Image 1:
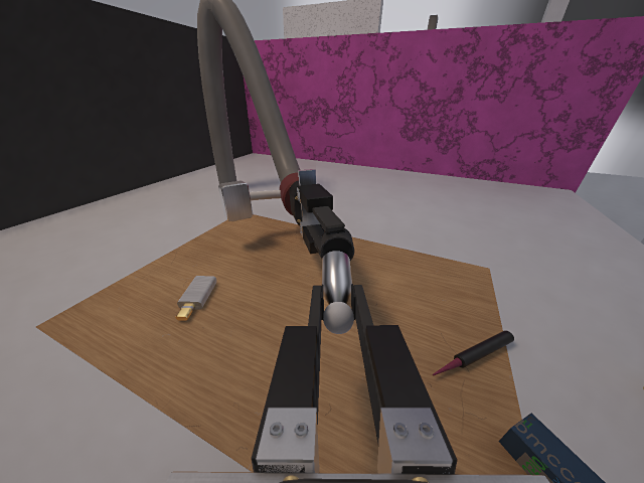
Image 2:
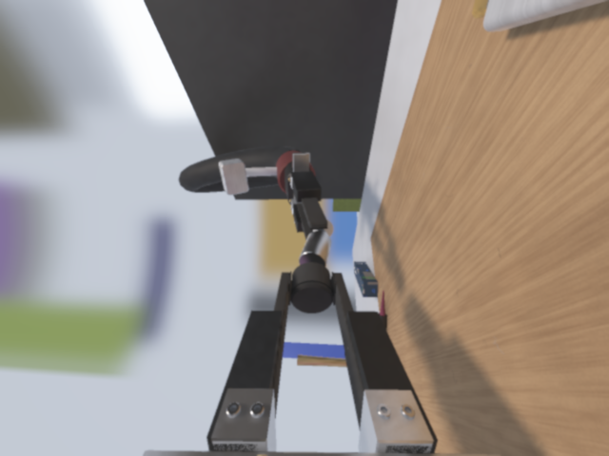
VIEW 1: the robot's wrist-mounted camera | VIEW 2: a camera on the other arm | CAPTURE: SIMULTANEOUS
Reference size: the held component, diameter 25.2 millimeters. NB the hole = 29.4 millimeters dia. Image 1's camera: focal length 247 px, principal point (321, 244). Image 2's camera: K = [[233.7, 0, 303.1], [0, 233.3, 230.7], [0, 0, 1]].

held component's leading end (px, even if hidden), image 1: (335, 260)
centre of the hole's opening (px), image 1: (337, 252)
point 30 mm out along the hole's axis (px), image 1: (338, 269)
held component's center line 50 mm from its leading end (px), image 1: (337, 307)
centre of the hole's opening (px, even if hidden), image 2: (311, 276)
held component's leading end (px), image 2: (312, 263)
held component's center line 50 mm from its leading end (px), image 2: (321, 233)
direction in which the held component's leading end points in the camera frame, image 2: [-0.23, 0.53, -0.81]
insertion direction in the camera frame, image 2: [-0.01, 0.55, -0.84]
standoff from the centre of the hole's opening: 1.44 cm
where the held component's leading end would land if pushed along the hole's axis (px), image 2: (312, 274)
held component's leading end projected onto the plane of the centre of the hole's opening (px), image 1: (335, 253)
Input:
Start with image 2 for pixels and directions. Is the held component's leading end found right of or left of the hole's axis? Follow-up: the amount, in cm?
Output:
right, 0.12 cm
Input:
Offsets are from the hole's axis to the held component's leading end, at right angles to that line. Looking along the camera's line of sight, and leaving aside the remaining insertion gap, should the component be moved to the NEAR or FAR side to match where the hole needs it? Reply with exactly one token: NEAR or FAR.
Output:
FAR
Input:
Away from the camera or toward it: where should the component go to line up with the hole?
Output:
Away from it
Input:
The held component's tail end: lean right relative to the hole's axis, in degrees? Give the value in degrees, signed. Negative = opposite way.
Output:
+13
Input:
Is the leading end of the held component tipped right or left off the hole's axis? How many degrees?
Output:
left, 13°
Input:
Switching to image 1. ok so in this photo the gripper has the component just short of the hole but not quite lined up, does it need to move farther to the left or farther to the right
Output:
farther to the right
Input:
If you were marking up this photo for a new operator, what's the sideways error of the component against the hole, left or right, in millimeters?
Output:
Left, 2.2 mm
